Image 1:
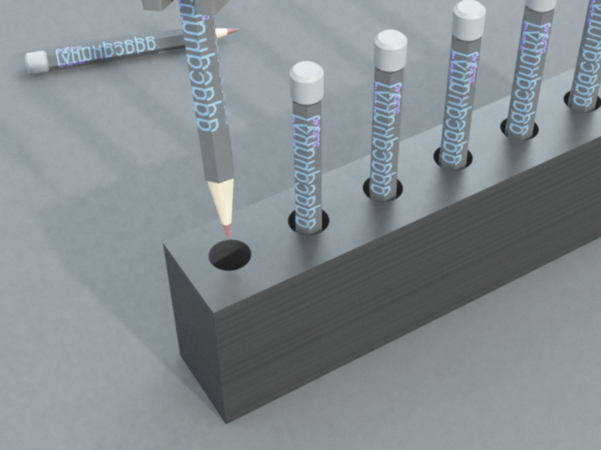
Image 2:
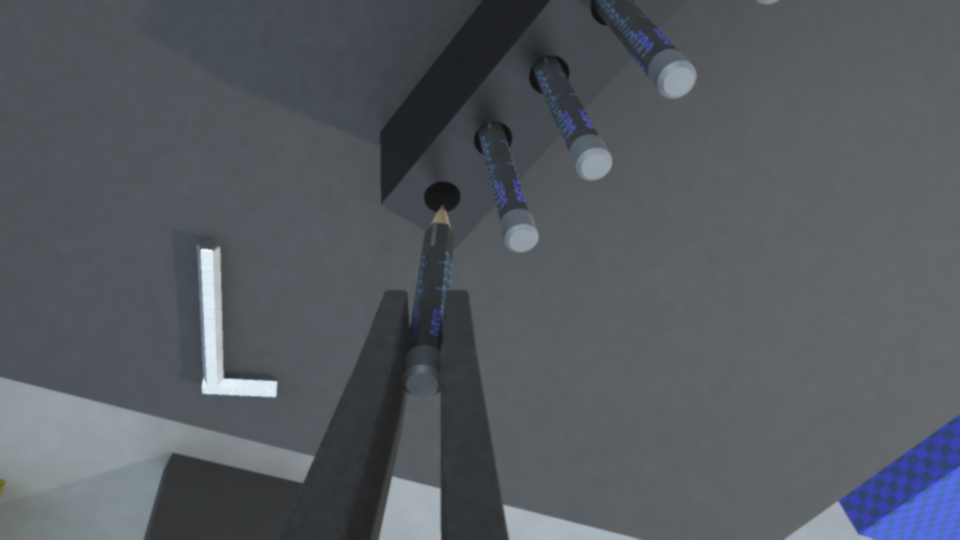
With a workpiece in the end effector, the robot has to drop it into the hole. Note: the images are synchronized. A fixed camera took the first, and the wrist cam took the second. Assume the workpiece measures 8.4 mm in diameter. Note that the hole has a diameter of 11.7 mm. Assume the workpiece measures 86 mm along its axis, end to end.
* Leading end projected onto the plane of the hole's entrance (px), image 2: (441, 195)
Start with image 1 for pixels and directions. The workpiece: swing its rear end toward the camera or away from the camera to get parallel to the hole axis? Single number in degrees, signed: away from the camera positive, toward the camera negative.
-10.8
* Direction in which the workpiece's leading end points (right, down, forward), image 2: [0.00, -0.49, 0.87]
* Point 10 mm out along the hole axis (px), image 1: (227, 229)
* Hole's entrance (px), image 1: (229, 254)
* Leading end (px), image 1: (228, 237)
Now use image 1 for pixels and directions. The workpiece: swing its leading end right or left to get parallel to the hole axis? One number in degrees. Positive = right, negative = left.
-2.3
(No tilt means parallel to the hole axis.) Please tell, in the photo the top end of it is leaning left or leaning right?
left
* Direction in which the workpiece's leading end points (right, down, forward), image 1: [0.08, 0.82, 0.57]
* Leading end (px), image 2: (442, 206)
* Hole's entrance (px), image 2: (442, 197)
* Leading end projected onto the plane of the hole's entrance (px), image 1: (229, 252)
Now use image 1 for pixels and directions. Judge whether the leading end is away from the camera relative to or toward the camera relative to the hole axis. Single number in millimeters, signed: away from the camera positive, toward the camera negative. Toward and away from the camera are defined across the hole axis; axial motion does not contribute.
0.7
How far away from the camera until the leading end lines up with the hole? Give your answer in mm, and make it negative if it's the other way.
-0.7
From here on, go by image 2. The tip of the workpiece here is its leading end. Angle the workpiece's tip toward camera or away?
toward
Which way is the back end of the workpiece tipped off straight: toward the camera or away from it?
The back end is tipped toward the camera.
